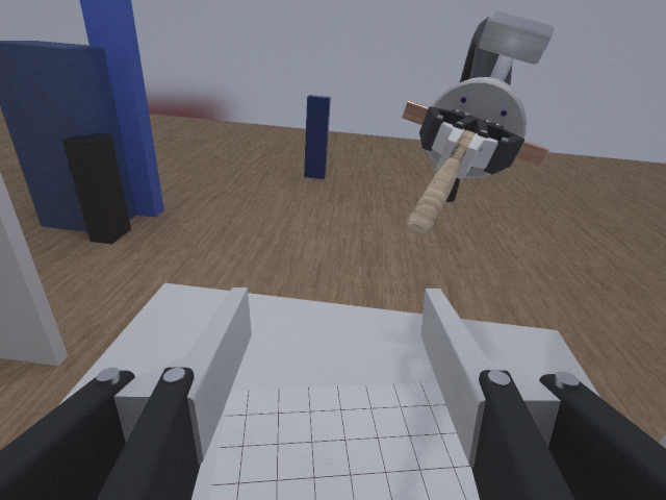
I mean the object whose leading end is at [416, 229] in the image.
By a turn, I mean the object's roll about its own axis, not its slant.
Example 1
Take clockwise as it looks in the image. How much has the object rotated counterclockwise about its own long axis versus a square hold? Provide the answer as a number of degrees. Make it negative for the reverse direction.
0
